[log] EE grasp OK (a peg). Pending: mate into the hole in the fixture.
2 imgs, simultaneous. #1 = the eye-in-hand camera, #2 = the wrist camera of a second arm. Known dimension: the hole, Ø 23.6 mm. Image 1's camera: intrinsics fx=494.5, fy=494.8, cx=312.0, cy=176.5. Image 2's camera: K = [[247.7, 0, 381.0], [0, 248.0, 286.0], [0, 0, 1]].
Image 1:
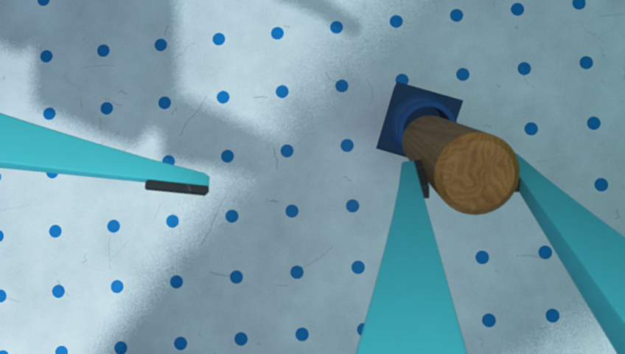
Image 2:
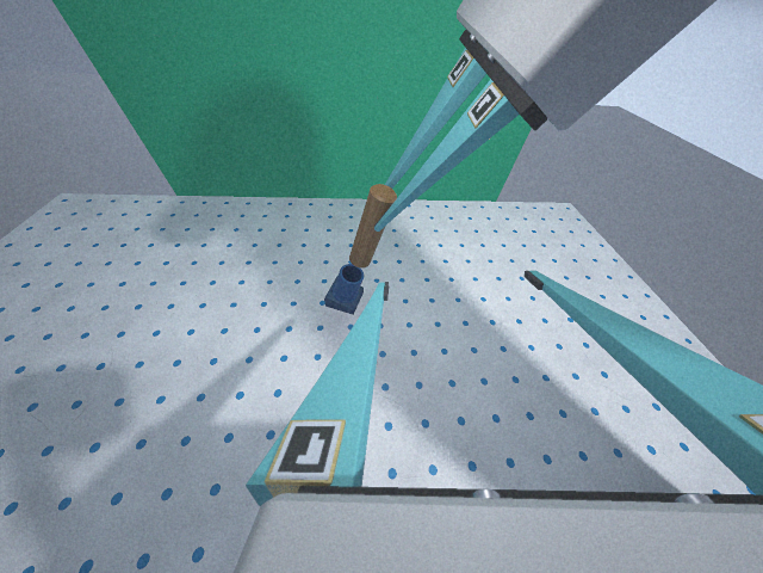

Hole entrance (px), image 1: (427, 130)
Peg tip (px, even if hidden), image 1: (427, 141)
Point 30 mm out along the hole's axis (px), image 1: (435, 136)
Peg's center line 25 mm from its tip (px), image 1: (438, 148)
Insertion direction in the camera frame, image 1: [0.12, -0.19, 0.98]
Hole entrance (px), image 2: (352, 273)
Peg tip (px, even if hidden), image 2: (359, 260)
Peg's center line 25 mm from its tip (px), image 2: (365, 244)
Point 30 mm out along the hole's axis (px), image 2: (358, 257)
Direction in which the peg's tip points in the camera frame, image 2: [-0.30, 0.57, 0.76]
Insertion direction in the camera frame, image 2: [-0.31, 0.53, 0.79]
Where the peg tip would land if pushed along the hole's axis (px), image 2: (353, 276)
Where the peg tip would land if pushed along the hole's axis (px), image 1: (421, 134)

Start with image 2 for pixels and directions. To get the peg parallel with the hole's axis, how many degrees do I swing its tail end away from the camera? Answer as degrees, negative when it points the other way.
-3

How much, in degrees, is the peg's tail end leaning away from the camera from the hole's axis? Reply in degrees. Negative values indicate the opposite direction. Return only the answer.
+3

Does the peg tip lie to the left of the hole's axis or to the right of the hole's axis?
Right

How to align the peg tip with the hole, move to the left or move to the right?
Left

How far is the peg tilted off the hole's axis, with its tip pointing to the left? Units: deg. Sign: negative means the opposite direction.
-1

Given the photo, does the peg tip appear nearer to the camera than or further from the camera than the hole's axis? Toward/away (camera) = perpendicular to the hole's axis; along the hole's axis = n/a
Nearer

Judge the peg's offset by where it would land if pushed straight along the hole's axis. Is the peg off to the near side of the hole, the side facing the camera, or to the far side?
near

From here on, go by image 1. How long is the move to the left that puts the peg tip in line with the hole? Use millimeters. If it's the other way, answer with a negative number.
-3

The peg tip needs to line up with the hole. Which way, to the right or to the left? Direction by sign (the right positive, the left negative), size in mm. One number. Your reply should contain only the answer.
+3
